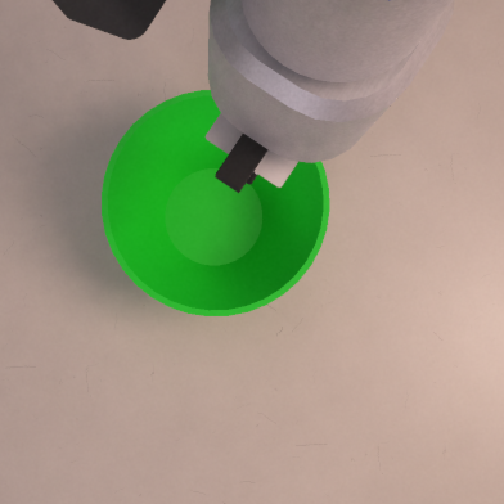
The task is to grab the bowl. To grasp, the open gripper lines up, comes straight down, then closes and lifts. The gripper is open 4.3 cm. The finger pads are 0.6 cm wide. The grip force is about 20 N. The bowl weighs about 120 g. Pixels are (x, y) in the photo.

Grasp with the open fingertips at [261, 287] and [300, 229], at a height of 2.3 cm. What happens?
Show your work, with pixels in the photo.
Way in: a finger hits the bowl at [262, 302].
Answer: A finger hits the bowl on the way in.
